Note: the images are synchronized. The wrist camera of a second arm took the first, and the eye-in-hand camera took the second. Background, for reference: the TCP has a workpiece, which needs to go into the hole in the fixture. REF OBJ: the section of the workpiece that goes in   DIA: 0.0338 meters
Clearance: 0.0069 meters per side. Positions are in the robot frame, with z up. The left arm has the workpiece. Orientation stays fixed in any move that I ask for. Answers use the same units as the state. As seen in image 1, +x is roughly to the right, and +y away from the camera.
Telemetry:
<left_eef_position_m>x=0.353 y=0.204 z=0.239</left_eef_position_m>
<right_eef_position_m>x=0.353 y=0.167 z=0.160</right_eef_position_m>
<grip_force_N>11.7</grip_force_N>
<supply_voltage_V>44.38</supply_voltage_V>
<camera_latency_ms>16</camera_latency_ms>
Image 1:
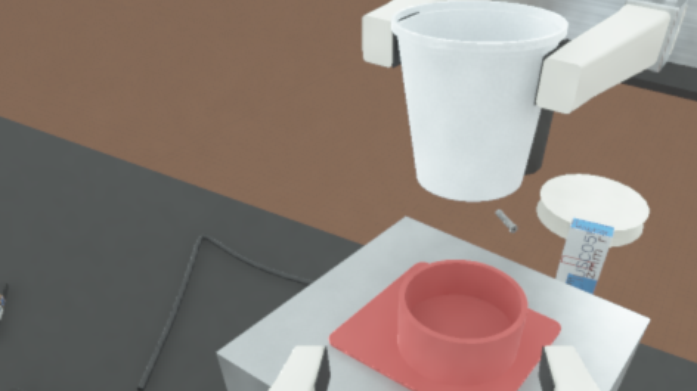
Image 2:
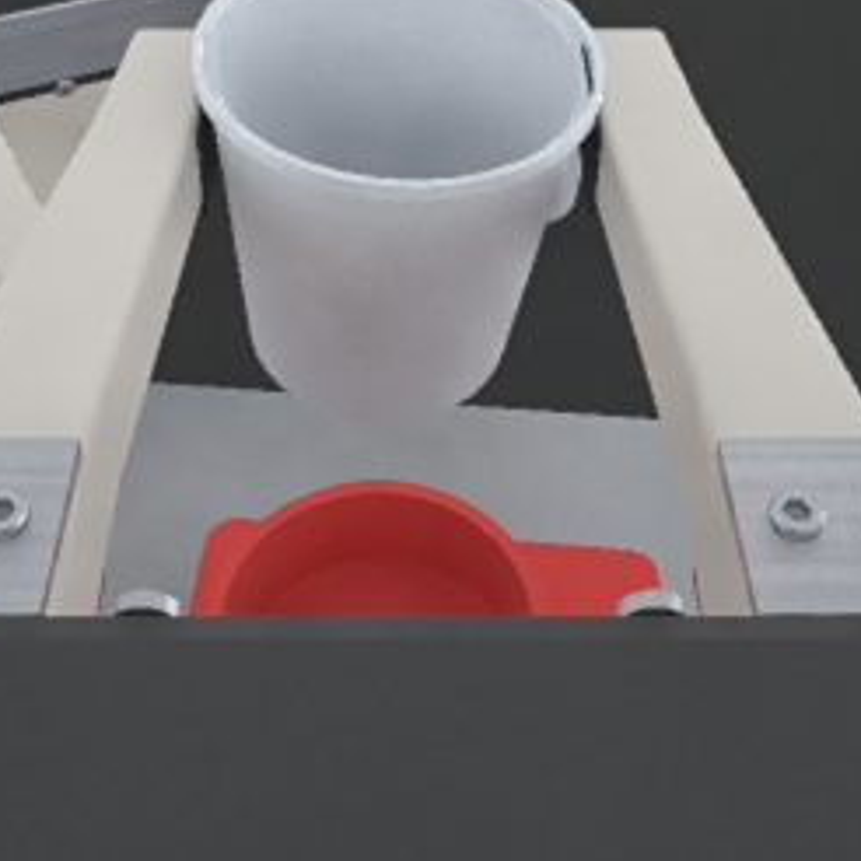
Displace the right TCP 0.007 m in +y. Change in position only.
x=0.000 y=0.007 z=0.000

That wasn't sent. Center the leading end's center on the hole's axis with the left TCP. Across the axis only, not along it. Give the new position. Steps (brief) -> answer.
Now at x=0.353 y=0.204 z=0.239
Move by x=0.004 y=0.007 z=0.000
x: 0.353 + 0.004 = 0.357
y: 0.204 + 0.007 = 0.211
z: 0.239 + 0.000 = 0.239
So: x=0.357 y=0.211 z=0.239
